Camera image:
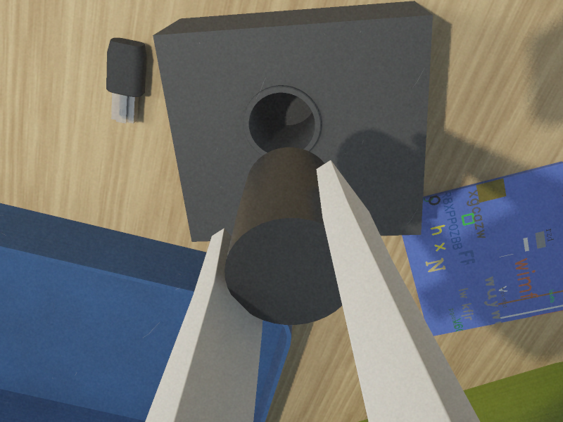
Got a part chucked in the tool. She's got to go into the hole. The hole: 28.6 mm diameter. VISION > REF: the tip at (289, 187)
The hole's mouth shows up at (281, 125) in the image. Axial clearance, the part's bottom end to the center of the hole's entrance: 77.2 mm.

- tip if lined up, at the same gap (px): (263, 210)
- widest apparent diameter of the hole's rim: 66 px
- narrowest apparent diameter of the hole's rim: 63 px
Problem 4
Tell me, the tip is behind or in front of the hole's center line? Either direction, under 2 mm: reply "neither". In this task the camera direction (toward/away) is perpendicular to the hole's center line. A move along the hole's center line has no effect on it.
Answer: in front
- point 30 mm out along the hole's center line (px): (276, 151)
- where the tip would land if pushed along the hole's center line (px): (299, 107)
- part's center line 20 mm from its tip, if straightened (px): (284, 220)
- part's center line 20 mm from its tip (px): (290, 222)
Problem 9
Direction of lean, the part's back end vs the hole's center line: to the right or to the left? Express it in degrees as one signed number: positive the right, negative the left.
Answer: 4
